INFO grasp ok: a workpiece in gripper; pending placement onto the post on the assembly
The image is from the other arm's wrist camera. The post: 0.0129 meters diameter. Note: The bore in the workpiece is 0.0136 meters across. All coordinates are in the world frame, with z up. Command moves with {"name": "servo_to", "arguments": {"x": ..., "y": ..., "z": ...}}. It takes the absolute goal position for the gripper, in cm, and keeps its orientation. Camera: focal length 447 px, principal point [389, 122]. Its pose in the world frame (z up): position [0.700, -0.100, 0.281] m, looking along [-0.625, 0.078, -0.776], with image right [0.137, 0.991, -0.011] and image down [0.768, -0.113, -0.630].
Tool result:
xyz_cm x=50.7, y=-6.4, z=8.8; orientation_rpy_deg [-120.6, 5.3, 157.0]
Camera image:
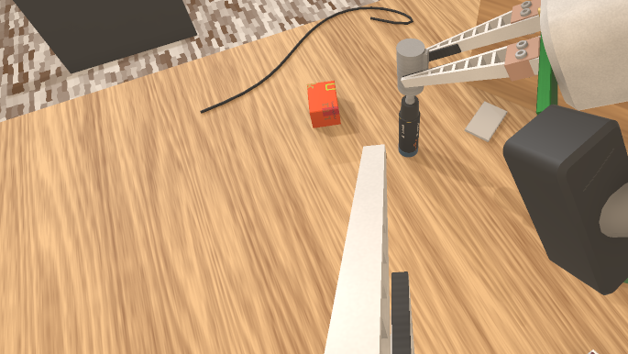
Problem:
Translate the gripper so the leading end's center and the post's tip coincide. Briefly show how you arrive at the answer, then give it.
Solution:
Now at x=50.7, y=-6.4, z=8.8
Move by x=-0.5, y=0.1, z=-1.0
x: 50.7 - 0.5 = 50.2
y: -6.4 + 0.1 = -6.3
z: 8.8 - 1.0 = 7.8
=> {"name": "servo_to", "arguments": {"x": 50.2, "y": -6.3, "z": 7.8}}
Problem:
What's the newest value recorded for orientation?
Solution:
[-120.6, 5.3, 157.0]
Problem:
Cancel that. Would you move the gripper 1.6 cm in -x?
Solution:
{"name": "servo_to", "arguments": {"x": 49.1, "y": -6.4, "z": 8.8}}
